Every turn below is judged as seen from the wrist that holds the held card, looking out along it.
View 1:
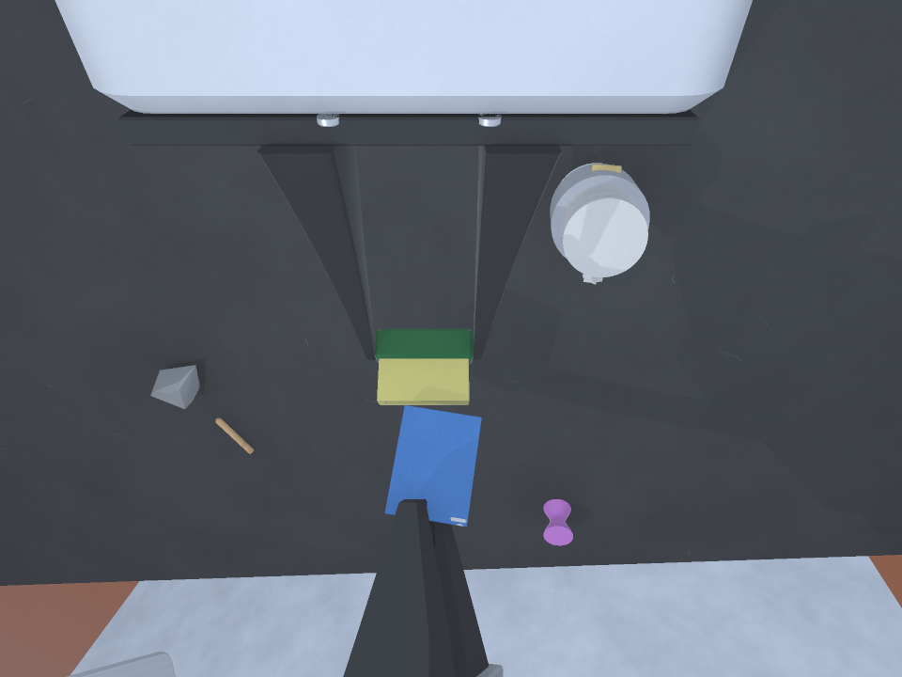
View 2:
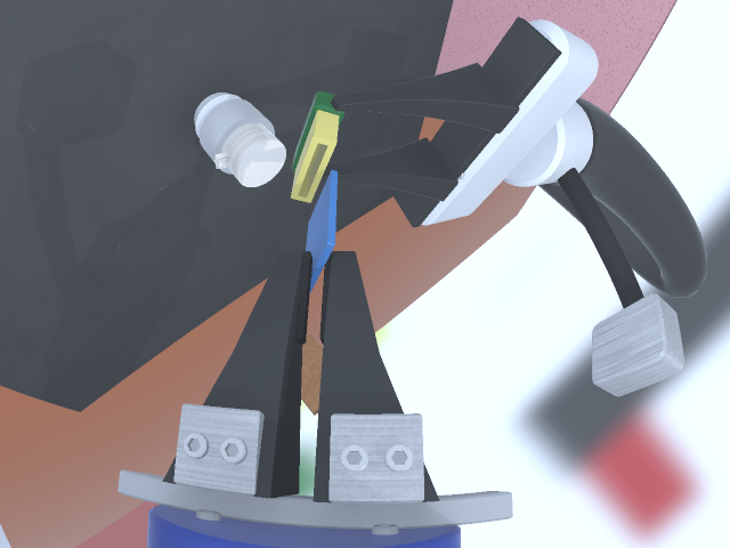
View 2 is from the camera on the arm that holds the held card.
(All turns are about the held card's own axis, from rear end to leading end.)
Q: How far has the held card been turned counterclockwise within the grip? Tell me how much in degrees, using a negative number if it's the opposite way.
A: -24
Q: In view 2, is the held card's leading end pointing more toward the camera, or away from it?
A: away
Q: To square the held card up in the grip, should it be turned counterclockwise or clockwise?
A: counterclockwise
